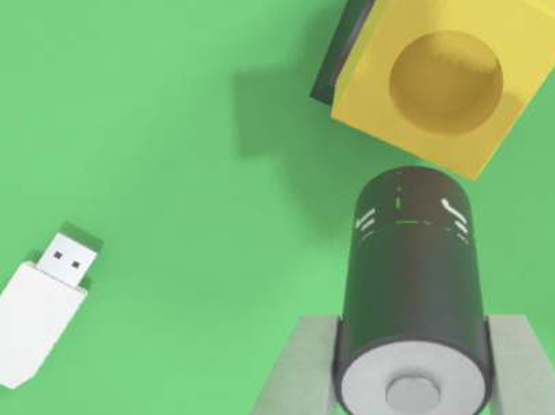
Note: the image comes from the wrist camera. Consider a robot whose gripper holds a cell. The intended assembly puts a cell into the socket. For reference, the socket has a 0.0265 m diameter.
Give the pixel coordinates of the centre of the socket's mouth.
(446,86)
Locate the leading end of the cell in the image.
(413,214)
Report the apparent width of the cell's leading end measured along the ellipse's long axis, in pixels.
117 px
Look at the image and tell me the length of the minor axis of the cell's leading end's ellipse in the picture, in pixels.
95 px
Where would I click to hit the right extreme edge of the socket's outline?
(503,80)
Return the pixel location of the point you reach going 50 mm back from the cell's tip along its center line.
(413,391)
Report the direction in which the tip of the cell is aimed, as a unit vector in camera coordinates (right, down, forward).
[0.00, -0.62, 0.78]
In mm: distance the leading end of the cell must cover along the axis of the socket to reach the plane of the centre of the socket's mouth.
22.4 mm
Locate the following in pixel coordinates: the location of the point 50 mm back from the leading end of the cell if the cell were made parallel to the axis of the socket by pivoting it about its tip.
(421,391)
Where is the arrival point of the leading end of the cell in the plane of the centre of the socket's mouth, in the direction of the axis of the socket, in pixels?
(410,162)
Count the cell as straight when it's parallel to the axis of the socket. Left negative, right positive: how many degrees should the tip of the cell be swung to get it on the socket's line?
-2°
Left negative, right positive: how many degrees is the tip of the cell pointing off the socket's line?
2°
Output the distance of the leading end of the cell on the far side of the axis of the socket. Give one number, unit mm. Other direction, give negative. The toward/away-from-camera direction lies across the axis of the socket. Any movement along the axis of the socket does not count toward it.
19.2
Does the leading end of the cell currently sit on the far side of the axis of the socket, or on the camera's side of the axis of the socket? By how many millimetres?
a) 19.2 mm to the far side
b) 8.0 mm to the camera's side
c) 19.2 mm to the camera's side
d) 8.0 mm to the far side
a
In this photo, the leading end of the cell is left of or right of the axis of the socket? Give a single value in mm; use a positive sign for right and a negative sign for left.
-10.1
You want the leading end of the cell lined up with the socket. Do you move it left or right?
Right
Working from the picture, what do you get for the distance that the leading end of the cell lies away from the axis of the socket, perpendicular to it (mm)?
21.7 mm
